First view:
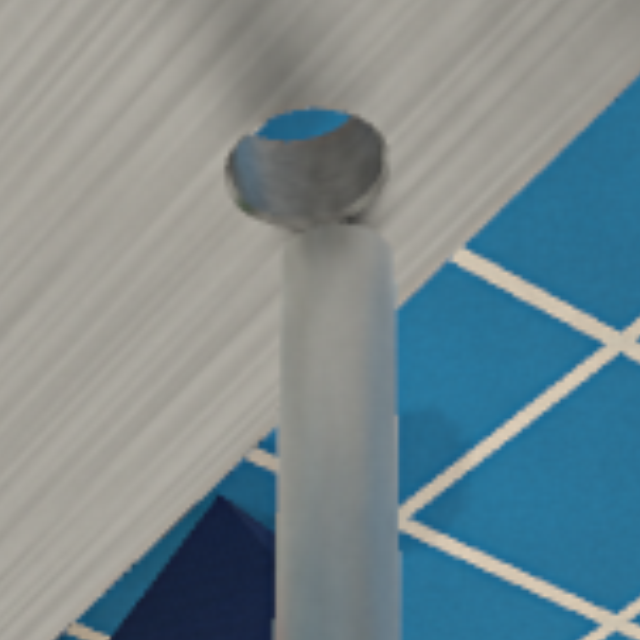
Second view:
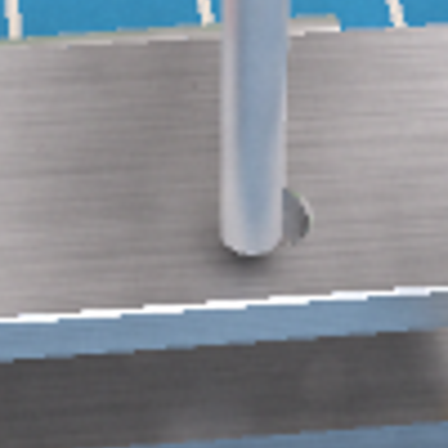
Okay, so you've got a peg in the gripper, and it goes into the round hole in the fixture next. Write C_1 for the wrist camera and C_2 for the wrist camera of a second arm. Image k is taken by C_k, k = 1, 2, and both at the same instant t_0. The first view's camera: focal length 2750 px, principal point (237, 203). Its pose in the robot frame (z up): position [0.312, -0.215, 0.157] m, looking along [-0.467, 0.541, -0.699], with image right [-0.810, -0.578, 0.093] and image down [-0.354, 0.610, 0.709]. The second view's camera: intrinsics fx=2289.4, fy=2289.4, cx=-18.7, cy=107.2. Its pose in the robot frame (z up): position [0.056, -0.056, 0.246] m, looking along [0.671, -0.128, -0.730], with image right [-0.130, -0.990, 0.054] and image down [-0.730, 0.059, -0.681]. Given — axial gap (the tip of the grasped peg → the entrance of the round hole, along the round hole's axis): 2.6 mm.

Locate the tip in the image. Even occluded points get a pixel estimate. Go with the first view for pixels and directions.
(338, 260)
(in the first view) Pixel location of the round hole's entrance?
(307, 169)
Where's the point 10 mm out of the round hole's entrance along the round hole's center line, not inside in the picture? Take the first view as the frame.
(326, 286)
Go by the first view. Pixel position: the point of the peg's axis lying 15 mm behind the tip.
(337, 451)
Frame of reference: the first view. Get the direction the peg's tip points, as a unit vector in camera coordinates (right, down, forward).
[0.03, -0.75, 0.66]
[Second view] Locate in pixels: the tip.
(251, 232)
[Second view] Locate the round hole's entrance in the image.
(269, 213)
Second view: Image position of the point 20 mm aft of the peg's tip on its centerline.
(253, 112)
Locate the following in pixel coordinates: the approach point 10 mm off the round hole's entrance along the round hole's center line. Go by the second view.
(281, 159)
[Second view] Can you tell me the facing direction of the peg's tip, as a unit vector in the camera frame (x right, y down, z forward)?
[0.07, 0.72, 0.70]
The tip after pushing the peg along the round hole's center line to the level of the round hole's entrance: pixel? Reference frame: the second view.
(248, 245)
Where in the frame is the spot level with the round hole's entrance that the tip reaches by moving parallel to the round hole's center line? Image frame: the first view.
(333, 231)
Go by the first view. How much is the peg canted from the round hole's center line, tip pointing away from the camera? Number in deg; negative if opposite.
-2
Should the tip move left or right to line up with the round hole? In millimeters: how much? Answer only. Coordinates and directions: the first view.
1.0 mm left
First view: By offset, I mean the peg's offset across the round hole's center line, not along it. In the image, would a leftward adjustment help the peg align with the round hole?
Yes
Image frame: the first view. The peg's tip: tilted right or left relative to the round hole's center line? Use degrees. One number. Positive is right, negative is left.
7
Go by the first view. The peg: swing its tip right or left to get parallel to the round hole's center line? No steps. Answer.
left
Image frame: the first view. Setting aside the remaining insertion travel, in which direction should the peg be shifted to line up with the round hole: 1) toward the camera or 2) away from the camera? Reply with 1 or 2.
1
